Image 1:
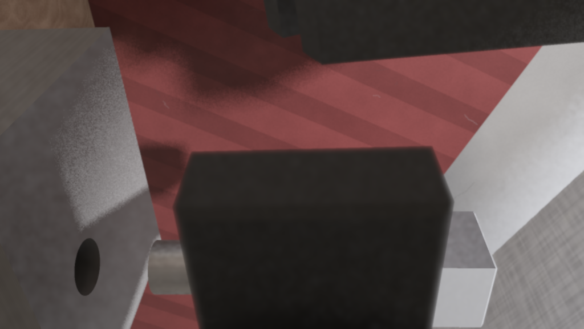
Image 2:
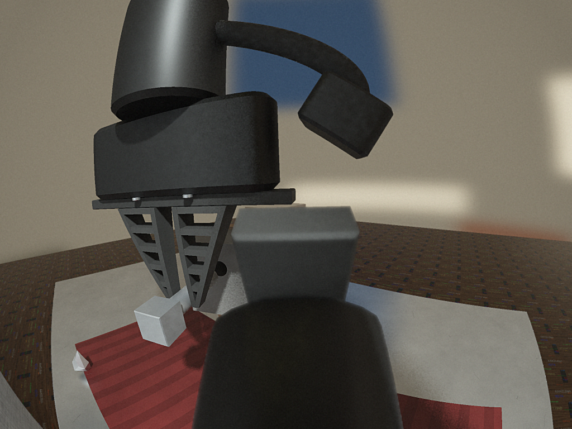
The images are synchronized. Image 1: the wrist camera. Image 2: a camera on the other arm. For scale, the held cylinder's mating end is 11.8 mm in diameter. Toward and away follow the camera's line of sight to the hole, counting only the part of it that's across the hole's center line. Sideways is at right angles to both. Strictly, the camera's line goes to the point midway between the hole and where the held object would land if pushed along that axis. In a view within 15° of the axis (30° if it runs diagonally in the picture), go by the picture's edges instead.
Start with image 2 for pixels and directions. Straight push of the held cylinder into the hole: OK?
Yes. It's lined up and straight, so guide it straight in.
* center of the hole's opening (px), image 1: [87, 266]
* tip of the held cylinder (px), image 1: [156, 266]
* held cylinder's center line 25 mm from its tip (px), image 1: [269, 267]
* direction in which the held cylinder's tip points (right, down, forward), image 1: [-1.00, 0.01, 0.06]
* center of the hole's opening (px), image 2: [219, 268]
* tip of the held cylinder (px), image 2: [210, 276]
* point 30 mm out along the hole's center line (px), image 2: [201, 284]
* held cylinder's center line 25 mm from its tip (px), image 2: [193, 291]
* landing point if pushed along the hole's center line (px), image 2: [219, 268]
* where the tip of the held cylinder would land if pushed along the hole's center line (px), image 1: [87, 266]

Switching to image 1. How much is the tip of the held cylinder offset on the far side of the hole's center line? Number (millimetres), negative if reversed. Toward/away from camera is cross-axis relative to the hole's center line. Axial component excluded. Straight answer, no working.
0
